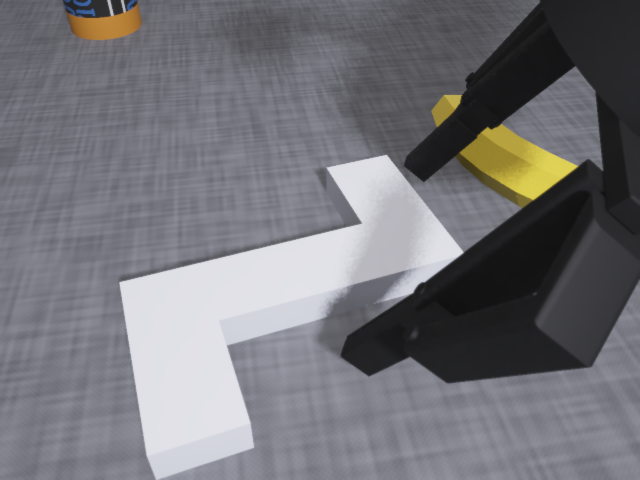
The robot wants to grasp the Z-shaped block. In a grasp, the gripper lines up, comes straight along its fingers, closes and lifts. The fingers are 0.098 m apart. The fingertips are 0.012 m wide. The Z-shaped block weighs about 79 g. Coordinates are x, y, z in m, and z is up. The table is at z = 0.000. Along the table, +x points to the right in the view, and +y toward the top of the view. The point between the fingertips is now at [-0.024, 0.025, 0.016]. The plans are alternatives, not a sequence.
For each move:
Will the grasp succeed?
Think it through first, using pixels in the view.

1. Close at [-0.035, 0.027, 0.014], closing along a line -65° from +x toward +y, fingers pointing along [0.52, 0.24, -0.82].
Open fingertips: [308, 178] and [430, 338]
Their height above the table: 0.014 m
Way in: clear.
The fingers overlap it by 0.005 m from their tips.
Width at the pads: 0.030 m
Once gripped, the pads press on it about 5° from head-on.
Weight: about 79 g
Center of mass: [297, 281]
The pads can hold that.
Answer: Yes

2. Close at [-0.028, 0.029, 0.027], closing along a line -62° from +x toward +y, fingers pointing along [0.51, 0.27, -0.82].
Open fingertips: [320, 152] and [463, 306]
Their height above the table: 0.027 m
Way in: clear.
Between the pads: nothing. They close 0.011 m short of it.
Answer: No
